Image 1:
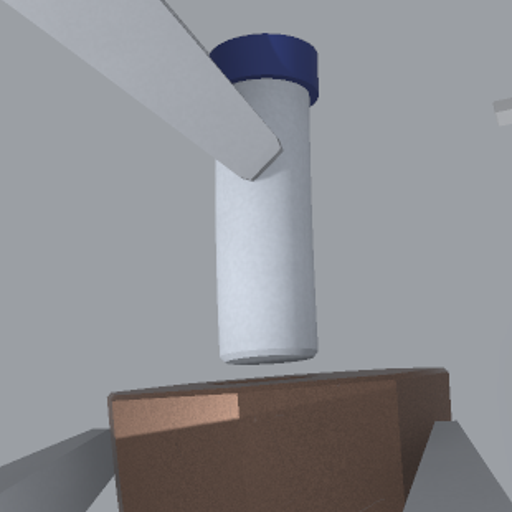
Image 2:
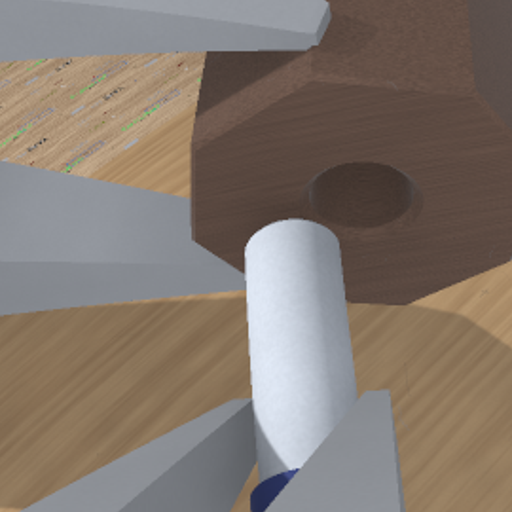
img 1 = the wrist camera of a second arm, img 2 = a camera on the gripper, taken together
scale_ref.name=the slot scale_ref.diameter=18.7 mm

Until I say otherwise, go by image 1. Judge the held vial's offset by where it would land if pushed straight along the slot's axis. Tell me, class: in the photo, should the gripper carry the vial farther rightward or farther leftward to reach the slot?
It should carry it farther leftward.

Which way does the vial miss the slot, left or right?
right

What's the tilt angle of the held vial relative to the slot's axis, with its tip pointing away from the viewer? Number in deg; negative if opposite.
-5

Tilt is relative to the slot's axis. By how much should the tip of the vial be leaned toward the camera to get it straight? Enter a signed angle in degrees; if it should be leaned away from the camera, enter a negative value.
-5°

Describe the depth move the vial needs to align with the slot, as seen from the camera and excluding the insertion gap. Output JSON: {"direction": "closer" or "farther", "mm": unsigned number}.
{"direction": "farther", "mm": 14.5}

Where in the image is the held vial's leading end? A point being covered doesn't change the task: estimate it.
[269, 360]

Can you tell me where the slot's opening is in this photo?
[262, 380]

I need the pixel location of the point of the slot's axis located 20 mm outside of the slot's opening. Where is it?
[255, 274]

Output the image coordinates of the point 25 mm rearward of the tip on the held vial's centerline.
[263, 218]

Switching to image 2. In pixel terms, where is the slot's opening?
[361, 203]

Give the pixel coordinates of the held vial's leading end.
[292, 246]

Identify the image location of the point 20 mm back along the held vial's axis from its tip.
[299, 340]

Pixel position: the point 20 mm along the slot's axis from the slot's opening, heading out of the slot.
[362, 297]

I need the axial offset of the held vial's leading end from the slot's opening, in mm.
3.7

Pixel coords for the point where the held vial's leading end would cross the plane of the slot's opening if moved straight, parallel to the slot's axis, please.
[292, 230]

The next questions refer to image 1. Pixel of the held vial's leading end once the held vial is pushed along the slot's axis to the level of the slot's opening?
[270, 381]

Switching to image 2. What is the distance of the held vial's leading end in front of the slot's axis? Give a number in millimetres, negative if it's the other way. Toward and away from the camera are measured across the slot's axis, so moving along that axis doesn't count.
-7.9

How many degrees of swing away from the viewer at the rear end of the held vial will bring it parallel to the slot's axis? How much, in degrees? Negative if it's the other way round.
2

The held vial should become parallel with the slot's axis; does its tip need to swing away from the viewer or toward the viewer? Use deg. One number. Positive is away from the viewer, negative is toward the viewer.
-2
